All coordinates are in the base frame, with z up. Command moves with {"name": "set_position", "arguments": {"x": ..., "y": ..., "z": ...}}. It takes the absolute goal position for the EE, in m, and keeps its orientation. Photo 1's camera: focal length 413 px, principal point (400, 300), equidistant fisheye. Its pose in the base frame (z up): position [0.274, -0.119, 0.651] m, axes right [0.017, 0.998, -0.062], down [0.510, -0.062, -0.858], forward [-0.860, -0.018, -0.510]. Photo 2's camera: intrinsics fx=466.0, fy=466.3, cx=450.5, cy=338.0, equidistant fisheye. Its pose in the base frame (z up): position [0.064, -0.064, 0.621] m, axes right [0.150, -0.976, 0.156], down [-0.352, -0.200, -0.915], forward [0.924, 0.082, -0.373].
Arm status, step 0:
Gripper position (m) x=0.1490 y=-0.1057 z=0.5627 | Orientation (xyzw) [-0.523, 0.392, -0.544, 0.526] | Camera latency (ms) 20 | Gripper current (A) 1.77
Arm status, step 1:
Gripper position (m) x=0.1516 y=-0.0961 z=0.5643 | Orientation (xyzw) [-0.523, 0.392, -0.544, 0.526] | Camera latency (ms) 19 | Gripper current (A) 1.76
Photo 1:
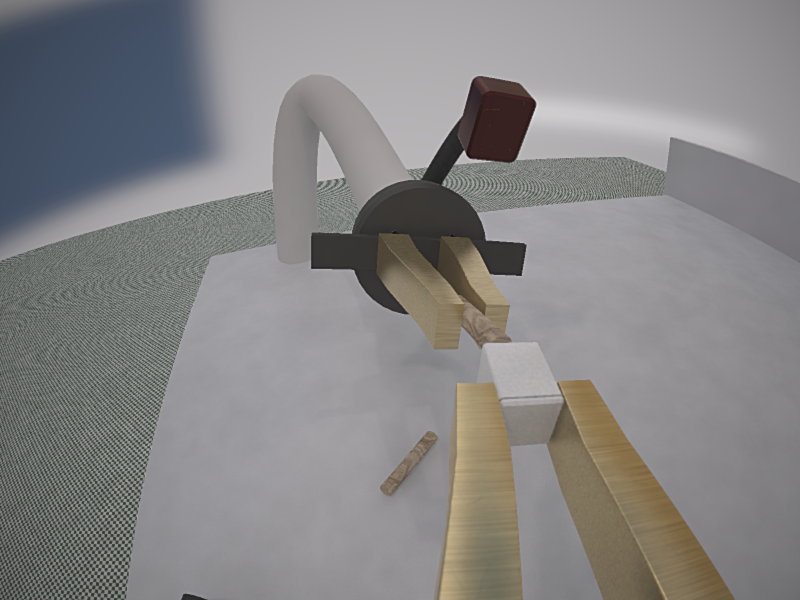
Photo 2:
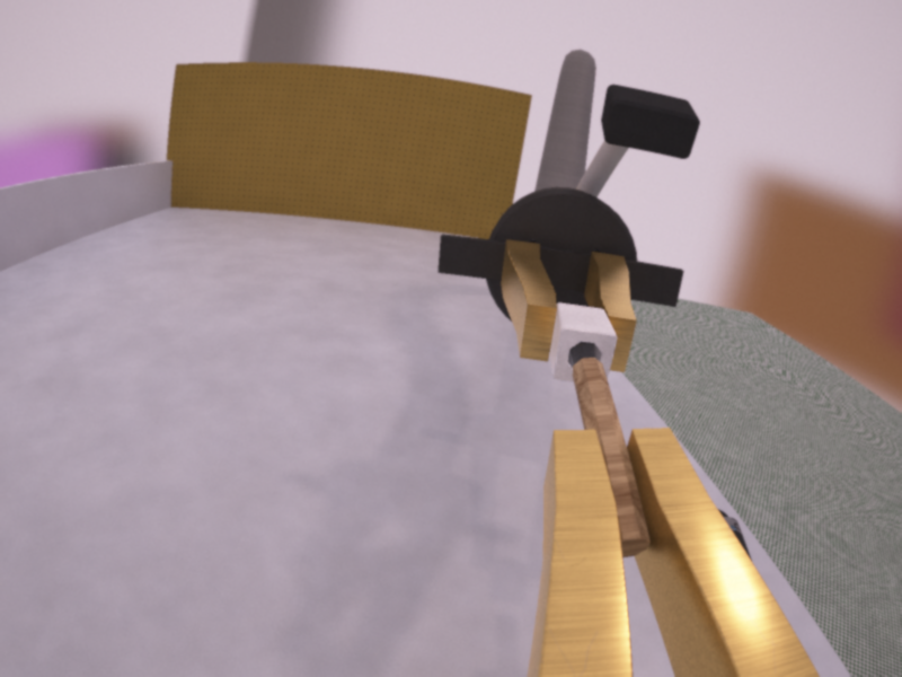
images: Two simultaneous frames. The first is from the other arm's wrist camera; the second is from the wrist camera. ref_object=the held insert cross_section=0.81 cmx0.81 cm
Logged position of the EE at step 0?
x=0.1490 y=-0.1057 z=0.5627

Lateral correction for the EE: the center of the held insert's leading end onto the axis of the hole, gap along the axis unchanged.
{"name": "set_position", "arguments": {"x": 0.1516, "y": -0.0963, "z": 0.5643}}
